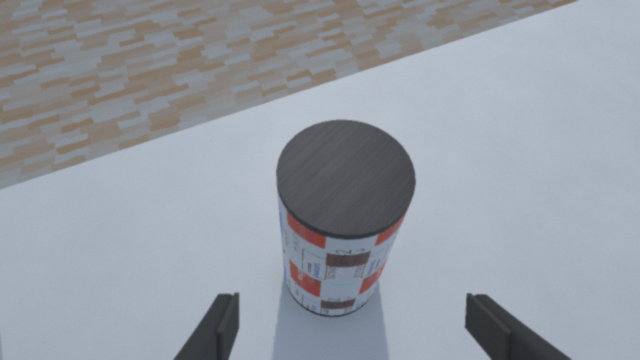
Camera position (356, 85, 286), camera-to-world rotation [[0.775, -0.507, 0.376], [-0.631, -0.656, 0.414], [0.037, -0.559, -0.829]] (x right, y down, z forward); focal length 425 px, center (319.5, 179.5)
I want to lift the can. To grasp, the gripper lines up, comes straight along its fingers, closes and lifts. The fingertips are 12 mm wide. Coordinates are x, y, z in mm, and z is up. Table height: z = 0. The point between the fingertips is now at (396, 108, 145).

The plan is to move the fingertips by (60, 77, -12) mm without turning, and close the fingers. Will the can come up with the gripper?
No.

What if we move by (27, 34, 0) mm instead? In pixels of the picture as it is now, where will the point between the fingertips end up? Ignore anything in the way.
(348, 198)

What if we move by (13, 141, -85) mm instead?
(210, 166)

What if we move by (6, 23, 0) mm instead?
(324, 248)

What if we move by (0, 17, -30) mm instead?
(317, 299)
